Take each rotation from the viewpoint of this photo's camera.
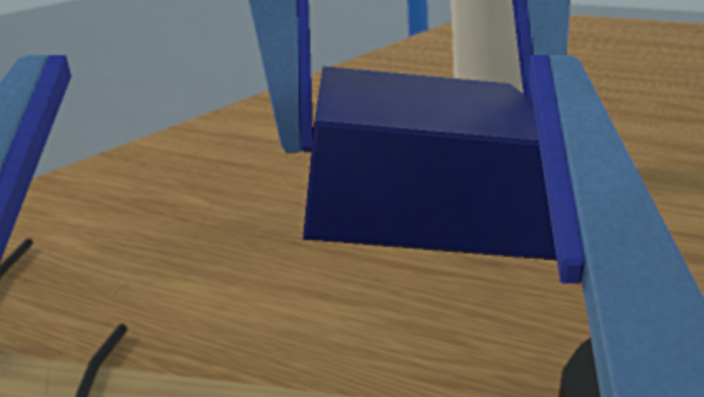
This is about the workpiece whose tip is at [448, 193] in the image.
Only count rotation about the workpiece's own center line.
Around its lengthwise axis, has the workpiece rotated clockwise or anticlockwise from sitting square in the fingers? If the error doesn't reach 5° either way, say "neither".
Clockwise
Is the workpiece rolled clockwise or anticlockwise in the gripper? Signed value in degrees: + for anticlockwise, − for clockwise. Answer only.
-8
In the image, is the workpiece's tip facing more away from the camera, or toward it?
Toward
